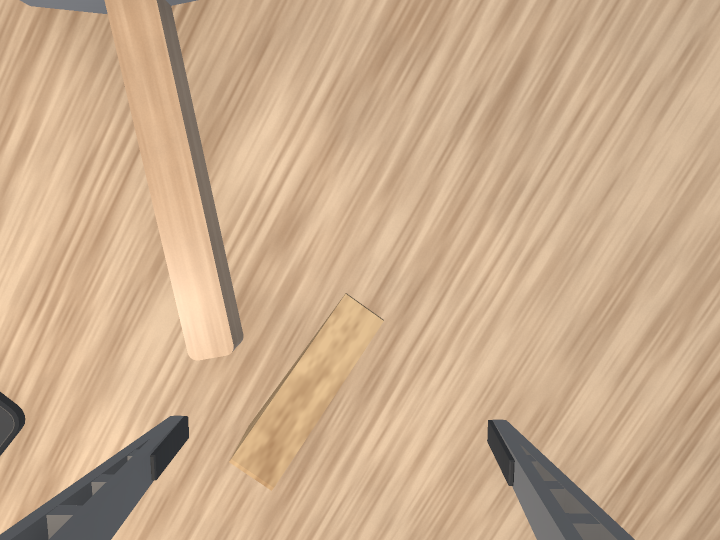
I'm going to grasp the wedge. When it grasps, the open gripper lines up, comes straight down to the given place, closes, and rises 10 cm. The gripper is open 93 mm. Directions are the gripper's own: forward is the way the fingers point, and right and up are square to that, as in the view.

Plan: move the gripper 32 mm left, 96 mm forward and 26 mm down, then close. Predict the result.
It slips out of the fingers as they lift.

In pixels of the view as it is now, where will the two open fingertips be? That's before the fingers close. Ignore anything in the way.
(197, 389) and (379, 391)

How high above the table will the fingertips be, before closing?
20 mm
